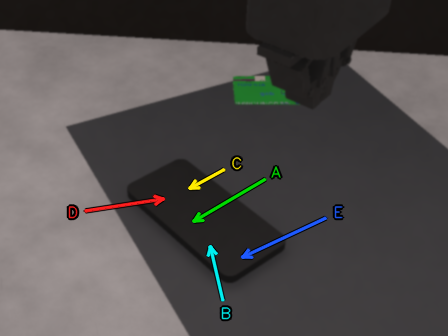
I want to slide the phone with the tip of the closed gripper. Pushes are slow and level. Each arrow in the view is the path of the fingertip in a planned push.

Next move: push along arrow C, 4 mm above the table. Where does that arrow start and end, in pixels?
From (223, 169) to (190, 188)

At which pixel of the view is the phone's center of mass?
(203, 215)

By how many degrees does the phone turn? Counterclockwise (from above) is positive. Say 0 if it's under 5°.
21
